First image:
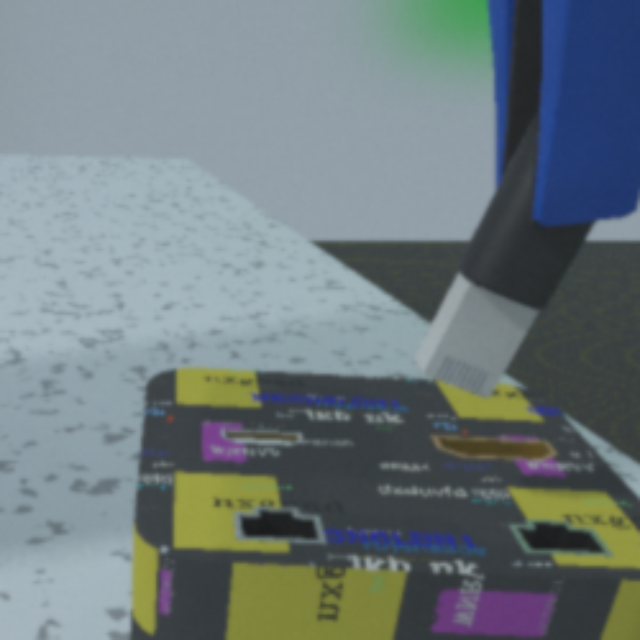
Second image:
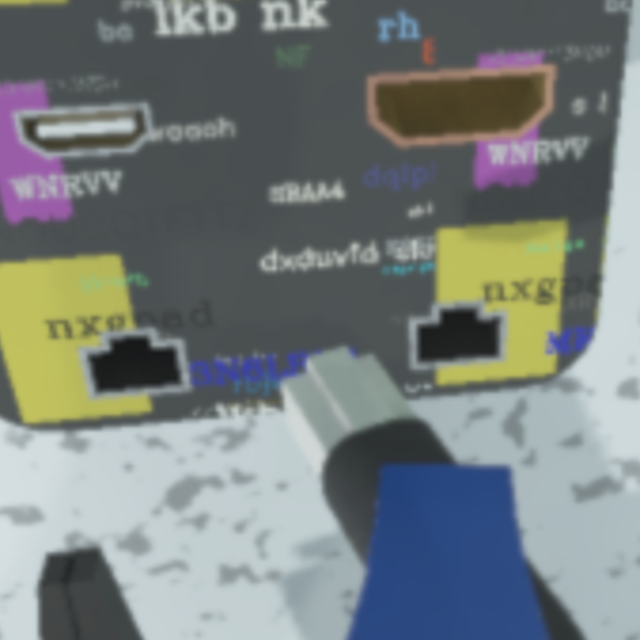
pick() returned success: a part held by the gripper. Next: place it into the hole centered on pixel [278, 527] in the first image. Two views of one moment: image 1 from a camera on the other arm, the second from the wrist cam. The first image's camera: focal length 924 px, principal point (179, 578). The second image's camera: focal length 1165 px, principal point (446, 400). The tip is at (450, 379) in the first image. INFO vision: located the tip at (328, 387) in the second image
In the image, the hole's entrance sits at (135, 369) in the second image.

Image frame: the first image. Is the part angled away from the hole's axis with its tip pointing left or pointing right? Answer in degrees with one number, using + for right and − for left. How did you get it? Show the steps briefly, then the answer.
Tip at (450, 379)
20 mm back along its center line: (516, 257)
If it were straight, that would be at (478, 249)
The difference has a component of 41.1 px right
At about 7.02 px/mm, that's 41.1 / 7.02 = 5.9 mm
Its tail end leans asin(5.9 / 20) = 17° that way, so its tip points left
=> -17
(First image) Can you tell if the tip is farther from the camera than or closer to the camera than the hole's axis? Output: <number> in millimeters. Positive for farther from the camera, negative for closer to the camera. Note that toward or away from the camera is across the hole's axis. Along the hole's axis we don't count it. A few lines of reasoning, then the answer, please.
The first image: tip at (450, 379), hole at (278, 527)
The second image: tip at (328, 387), hole at (135, 369)
Let g be the gap along the axis, d the offset away from the first image's camera, and s the offset to the right in the first image
s ≈ 22.7 mm
In the first image it looks 26.4 mm out along the axis: 0.88 g + 0.47 d - 0.04 s = 26.4
In the second image it looks 0.1 mm out along the axis: 0.61 g - 0.79 d = 0.1
Solving: g = 22.0 mm, d = 16.9 mm
=> +16.9
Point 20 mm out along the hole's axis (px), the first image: (293, 410)
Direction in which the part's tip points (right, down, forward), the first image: [-0.35, 0.79, 0.50]
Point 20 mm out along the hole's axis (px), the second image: (127, 465)
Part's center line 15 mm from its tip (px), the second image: (377, 462)
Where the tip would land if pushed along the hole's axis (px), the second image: (316, 286)
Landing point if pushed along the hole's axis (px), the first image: (423, 502)
